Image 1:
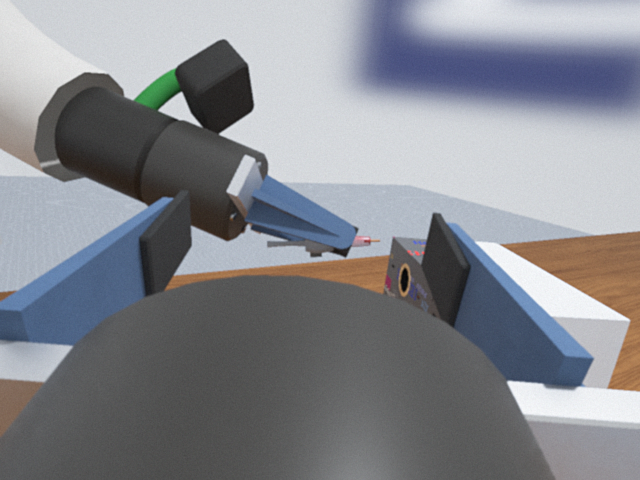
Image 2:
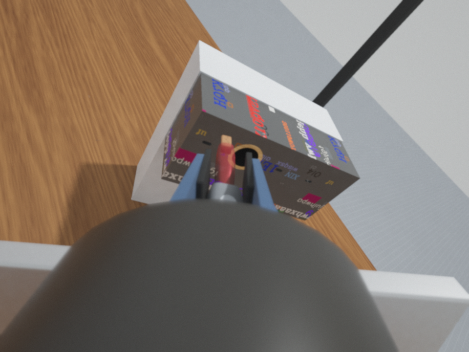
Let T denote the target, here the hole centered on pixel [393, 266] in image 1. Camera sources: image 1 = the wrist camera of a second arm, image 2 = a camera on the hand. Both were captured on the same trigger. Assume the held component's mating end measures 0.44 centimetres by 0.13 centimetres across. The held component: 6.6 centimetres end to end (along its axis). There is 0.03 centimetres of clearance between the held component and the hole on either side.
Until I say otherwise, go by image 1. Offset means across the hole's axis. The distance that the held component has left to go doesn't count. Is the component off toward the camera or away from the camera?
toward the camera

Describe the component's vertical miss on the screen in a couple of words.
Too far up

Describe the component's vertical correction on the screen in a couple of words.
Move it down

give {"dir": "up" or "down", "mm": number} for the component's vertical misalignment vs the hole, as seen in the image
{"dir": "up", "mm": 14.6}

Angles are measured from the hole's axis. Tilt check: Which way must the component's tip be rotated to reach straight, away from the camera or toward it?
The tip must be rotated 5° away from the camera.

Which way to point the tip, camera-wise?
Away from the camera.

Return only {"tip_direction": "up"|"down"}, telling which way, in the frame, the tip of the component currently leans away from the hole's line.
{"tip_direction": "up"}

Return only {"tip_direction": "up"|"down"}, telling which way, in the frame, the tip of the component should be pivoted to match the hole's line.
{"tip_direction": "down"}
